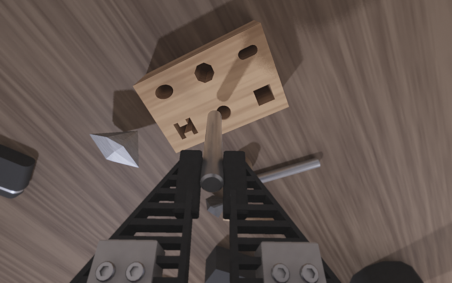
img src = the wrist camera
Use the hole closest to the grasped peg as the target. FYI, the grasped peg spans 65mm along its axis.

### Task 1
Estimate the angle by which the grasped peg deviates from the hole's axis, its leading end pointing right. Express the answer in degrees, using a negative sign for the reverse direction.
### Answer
0
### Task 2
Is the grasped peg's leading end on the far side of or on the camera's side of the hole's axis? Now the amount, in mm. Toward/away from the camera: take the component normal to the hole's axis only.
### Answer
camera's side, 2.0 mm
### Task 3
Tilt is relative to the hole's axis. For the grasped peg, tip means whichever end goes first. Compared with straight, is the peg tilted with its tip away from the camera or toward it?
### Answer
It's tilted with its tip away from the camera.
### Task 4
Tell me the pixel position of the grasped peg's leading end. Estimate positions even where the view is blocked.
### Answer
(214, 116)
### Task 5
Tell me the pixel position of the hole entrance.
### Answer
(223, 112)
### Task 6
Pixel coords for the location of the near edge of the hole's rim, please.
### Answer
(223, 105)
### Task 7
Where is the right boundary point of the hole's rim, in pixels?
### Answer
(230, 112)
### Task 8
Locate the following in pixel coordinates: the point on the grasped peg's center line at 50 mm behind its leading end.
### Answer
(212, 161)
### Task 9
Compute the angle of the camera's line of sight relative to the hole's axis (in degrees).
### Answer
22°
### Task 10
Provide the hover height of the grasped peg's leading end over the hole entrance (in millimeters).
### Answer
11.1 mm
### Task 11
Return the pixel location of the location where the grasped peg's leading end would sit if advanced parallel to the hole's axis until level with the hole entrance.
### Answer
(214, 109)
